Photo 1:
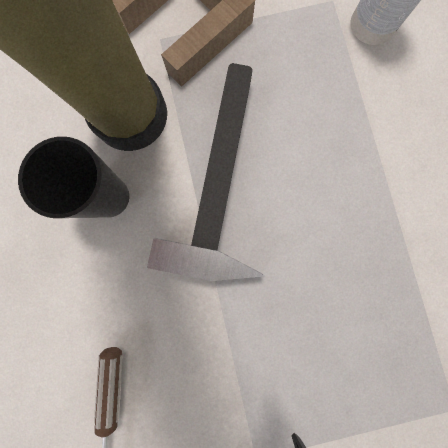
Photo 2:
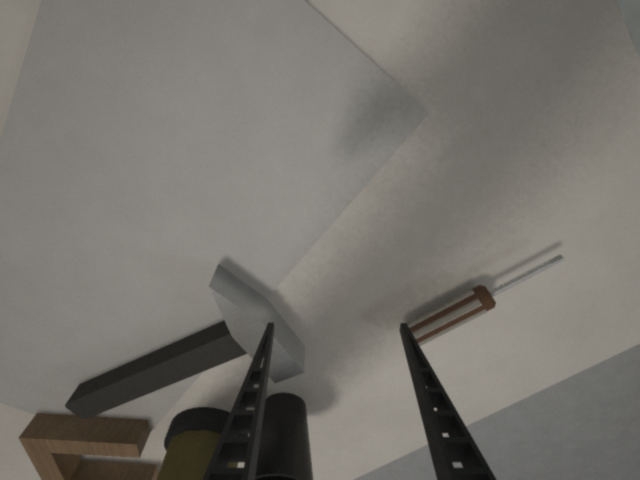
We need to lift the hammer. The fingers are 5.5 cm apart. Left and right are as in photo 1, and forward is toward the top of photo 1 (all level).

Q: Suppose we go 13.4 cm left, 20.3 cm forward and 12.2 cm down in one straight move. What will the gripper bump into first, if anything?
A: The cup
